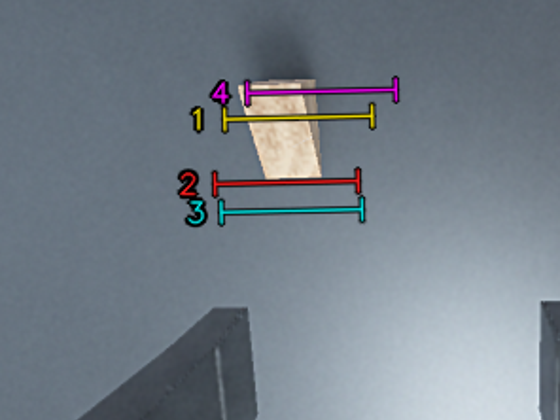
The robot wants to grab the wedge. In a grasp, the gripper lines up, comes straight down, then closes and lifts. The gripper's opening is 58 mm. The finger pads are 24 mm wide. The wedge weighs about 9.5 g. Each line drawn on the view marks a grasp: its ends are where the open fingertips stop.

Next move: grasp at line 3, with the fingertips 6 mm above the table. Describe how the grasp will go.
The fingers miss it, and close on air.
